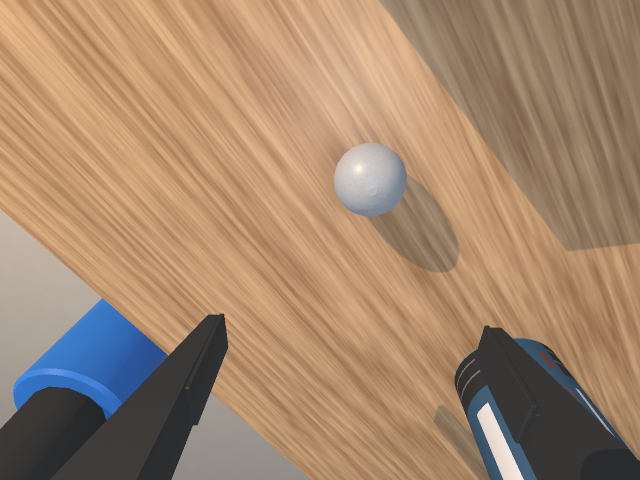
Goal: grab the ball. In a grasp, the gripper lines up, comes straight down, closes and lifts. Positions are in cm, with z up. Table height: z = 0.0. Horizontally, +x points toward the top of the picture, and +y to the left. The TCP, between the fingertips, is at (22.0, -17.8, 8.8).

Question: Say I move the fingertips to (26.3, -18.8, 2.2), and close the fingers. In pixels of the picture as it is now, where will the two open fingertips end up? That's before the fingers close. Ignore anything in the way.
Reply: (274, 178) and (467, 185)

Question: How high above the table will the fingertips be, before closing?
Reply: 2.2 cm

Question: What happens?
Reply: It's held firmly, and lifts cleanly.

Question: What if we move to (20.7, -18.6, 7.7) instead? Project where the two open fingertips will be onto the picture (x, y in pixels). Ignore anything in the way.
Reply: (256, 336) and (481, 346)

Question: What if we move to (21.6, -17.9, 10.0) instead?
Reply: (223, 360) and (493, 374)

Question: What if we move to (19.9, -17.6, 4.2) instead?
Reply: (252, 301) and (434, 309)
